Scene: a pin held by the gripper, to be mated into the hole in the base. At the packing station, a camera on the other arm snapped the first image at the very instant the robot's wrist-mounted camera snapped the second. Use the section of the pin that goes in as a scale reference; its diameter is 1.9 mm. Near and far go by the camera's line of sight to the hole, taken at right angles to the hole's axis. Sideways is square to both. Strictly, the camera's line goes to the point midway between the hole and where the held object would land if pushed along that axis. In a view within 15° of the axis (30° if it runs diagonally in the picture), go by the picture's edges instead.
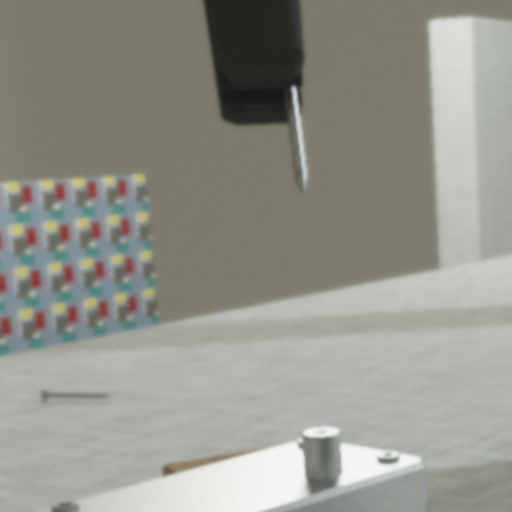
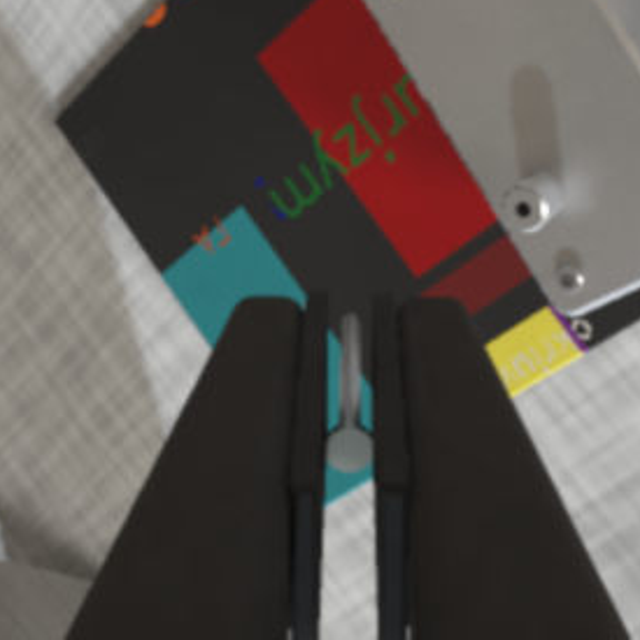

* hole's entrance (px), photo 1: (321, 432)
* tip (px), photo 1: (303, 195)
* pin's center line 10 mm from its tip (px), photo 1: (296, 139)
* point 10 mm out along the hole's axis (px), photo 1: (317, 372)
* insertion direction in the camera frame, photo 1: [0.03, 0.98, 0.20]
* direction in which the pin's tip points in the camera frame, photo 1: [0.17, 0.94, -0.31]
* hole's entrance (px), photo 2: (522, 209)
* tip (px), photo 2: (350, 312)
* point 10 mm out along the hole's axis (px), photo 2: (492, 234)
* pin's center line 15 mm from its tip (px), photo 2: (349, 381)
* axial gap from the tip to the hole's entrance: 39.0 mm
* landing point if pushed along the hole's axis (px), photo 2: (498, 199)
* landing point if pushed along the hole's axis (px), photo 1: (318, 437)
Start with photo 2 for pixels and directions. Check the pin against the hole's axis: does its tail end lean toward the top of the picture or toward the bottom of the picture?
down
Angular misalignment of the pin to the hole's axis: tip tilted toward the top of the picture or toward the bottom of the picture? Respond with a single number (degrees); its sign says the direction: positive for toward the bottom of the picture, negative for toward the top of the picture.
-20
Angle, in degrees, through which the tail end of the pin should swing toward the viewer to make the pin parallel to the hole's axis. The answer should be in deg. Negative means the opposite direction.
-23
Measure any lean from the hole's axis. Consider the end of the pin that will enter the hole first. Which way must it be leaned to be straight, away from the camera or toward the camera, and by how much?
Toward the camera, 23°
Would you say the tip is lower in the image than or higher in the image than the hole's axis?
higher
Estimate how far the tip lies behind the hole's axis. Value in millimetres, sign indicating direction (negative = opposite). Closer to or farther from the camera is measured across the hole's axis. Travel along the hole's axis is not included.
+2.0
